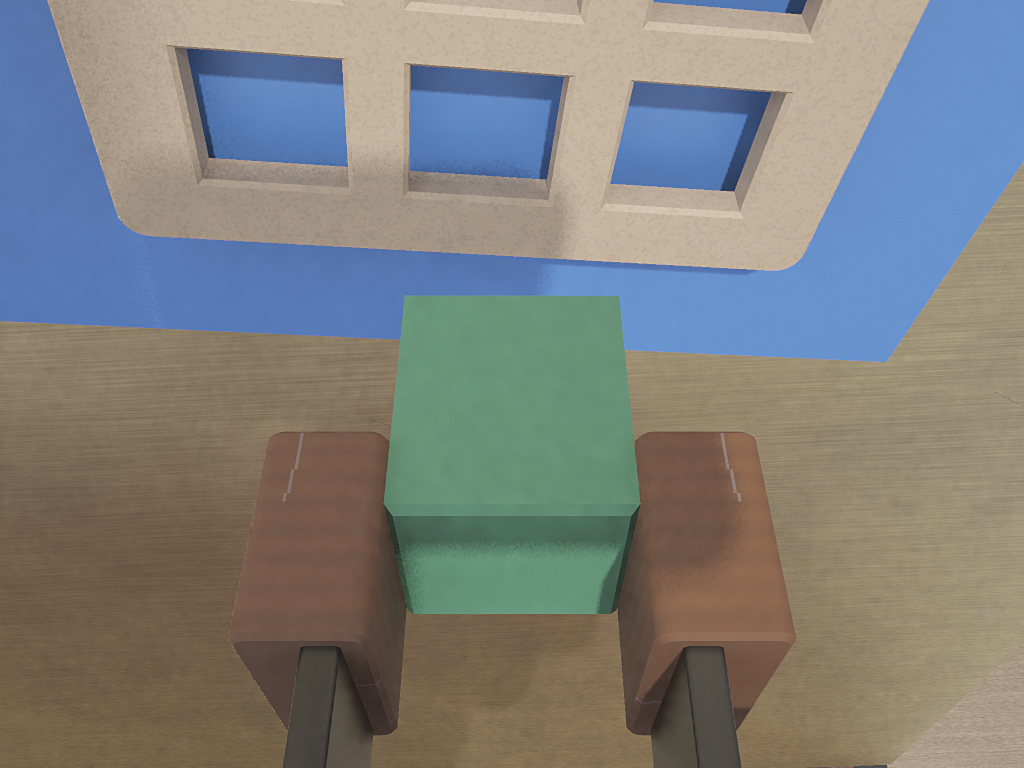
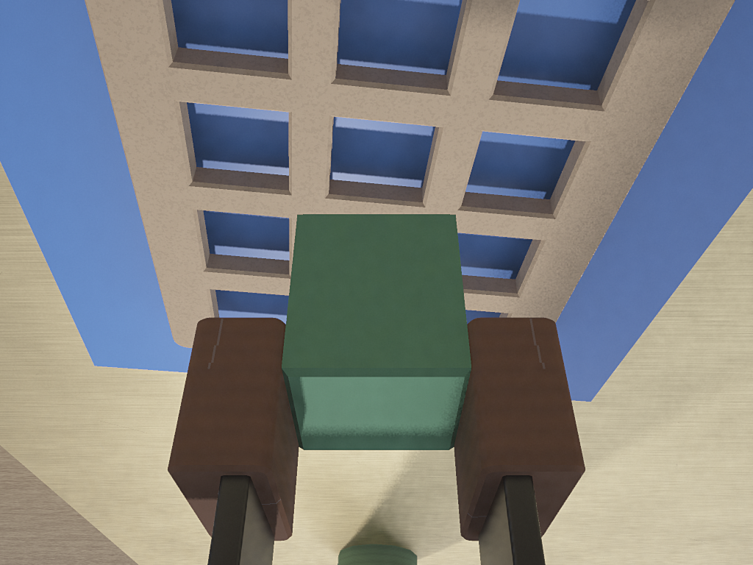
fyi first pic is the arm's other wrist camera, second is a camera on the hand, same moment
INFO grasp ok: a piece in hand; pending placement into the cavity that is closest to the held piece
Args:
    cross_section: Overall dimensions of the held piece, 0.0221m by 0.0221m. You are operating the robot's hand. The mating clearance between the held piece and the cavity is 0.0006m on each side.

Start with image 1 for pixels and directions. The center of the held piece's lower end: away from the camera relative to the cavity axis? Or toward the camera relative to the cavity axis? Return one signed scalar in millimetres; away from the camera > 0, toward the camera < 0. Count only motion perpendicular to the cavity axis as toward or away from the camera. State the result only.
-7.8
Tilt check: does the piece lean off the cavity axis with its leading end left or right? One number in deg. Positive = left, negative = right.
-1.4
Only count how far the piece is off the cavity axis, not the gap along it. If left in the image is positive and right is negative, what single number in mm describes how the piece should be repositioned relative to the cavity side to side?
+3.0 mm
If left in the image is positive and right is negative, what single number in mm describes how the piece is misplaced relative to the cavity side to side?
-3.0 mm
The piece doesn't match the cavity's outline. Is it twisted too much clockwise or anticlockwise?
anticlockwise
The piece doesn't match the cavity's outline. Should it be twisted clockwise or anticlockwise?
clockwise
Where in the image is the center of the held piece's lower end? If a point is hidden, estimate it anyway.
(512, 358)
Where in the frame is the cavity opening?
(484, 140)
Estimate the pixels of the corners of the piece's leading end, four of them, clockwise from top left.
(413, 295), (610, 295), (595, 411), (428, 411)
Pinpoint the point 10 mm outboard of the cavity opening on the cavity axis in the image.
(484, 183)
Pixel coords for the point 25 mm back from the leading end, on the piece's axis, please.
(512, 559)
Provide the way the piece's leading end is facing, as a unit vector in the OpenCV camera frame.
[0.00, -0.79, 0.62]
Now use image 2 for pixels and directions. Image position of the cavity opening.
(398, 35)
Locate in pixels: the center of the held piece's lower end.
(376, 261)
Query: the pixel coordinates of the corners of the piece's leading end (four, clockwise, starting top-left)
(303, 214), (449, 214), (438, 300), (314, 300)
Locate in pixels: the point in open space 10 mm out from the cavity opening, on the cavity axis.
(398, 65)
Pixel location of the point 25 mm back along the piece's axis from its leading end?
(376, 409)
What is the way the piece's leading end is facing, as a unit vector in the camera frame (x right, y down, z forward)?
[0.00, -0.79, 0.62]
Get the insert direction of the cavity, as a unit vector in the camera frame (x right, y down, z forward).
[0.03, -0.78, 0.62]
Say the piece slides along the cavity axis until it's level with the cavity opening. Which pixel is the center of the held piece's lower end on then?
(382, 70)
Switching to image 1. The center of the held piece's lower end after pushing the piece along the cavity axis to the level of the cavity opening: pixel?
(503, 96)
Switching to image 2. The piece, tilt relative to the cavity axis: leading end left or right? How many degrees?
Left, 1.4 degrees
